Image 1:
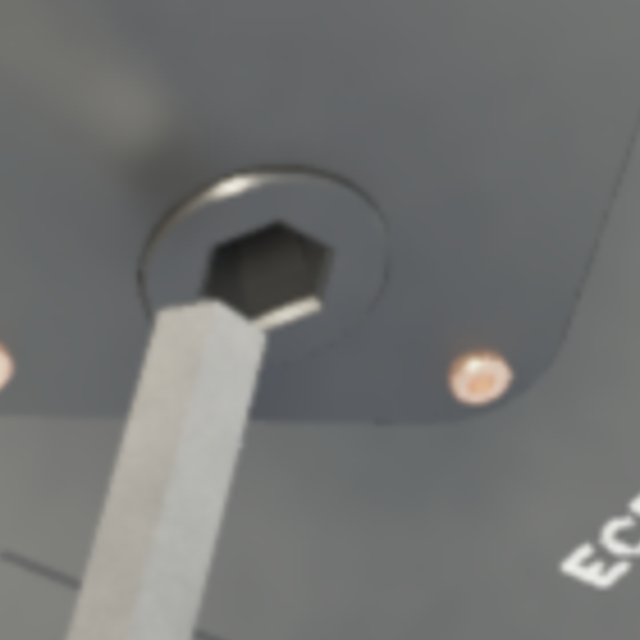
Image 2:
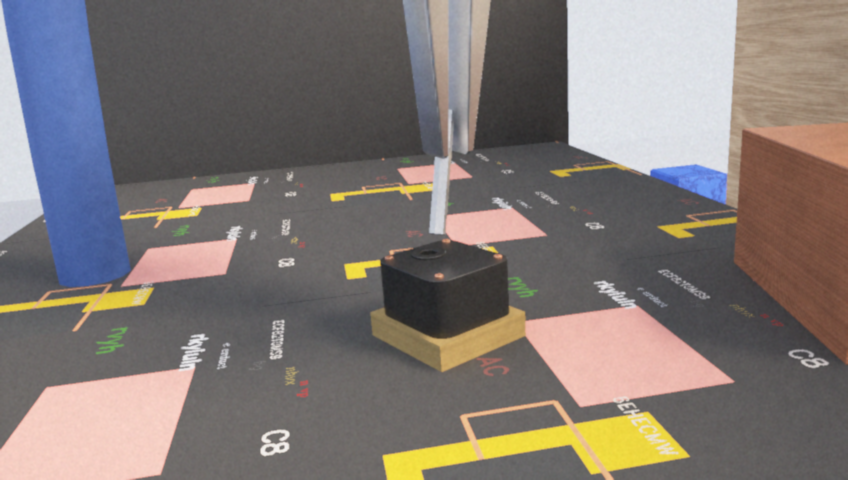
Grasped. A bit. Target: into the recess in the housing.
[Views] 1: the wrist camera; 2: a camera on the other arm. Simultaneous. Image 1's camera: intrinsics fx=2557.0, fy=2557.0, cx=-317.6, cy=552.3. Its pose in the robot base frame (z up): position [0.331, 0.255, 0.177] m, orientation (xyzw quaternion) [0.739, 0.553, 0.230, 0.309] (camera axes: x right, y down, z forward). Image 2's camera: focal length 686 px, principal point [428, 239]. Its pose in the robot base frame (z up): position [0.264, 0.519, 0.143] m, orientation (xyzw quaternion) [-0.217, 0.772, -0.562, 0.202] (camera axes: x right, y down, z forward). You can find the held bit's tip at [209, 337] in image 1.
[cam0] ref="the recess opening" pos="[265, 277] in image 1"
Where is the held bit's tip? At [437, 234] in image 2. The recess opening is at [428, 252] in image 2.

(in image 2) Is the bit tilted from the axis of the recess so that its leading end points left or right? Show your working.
Leading end at [437, 234]
30 mm back along its center line: [441, 173]
If it were straight, that would be at [433, 173]
The difference has a component of 9.0 px right
At about 2.09 px/mm, that's 9.0 / 2.09 = 4.3 mm
Its rear end leans asin(4.3 / 30) = 8° that way, so its leading end points left
So: Left

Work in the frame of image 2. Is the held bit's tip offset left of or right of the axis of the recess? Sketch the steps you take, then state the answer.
Leading end at [437, 234], recess at [428, 252]
Gap along the axis ≈ 7.8 mm
Pushed straight in, it lands at [438, 250]
Its miss has a component of 9.9 px right
Scale that way ≈ 2.05 px/mm
Offset = 9.9 / 2.05 = 4.8 mm
So: Right

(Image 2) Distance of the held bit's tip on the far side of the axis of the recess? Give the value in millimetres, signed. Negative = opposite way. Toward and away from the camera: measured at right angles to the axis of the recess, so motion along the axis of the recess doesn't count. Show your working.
Image 2: leading end at [437, 234], recess at [428, 252]
Image 1: leading end at [209, 337], recess at [265, 277]
Let g be the gap along the axis, d the offset away from image 2's camera, and s the offset to the right in image 2
s ≈ 4.8 mm
In image 2 it looks 8.1 mm out along the axis: 0.95 g + 0.3 d = 8.1
In image 1 it looks -4.4 mm across the axis (right is positive): -0.85 d - 0.53 s = -4.4
Solving: g = 7.8 mm, d = 2.2 mm
So: +2.2

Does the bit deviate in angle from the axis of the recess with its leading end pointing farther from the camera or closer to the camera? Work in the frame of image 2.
Closer

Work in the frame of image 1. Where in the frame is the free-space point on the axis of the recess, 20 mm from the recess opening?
[316, 479]

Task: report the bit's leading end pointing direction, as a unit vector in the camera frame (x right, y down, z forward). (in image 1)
[0.31, -0.78, 0.55]

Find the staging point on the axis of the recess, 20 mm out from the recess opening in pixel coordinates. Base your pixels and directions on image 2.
[425, 212]

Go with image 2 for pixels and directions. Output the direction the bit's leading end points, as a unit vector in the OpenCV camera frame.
[-0.07, 1.00, -0.03]

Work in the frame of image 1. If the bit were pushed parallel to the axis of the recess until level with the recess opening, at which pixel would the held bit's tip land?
[193, 262]

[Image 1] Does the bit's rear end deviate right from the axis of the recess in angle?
No

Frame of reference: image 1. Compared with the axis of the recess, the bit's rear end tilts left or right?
Left
